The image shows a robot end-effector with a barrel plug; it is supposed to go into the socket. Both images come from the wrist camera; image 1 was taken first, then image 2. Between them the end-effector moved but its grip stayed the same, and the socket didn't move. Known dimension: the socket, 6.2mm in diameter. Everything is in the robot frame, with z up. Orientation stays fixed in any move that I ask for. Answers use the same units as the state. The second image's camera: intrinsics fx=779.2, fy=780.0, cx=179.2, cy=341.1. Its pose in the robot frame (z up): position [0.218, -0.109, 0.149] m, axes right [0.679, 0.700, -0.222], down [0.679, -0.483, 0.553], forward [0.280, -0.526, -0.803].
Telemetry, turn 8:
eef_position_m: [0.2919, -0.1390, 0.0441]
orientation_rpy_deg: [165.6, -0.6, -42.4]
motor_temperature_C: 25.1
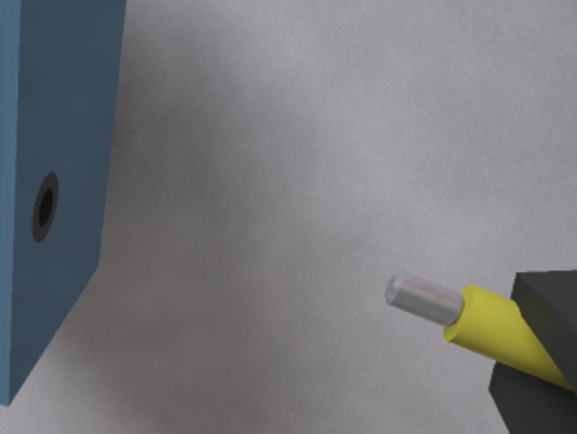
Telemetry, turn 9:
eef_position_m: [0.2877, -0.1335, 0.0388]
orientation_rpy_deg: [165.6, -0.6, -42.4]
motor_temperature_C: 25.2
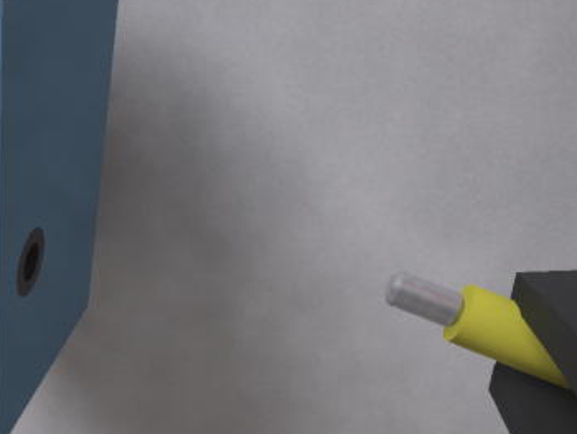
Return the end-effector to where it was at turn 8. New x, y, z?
[0.2919, -0.1390, 0.0441]
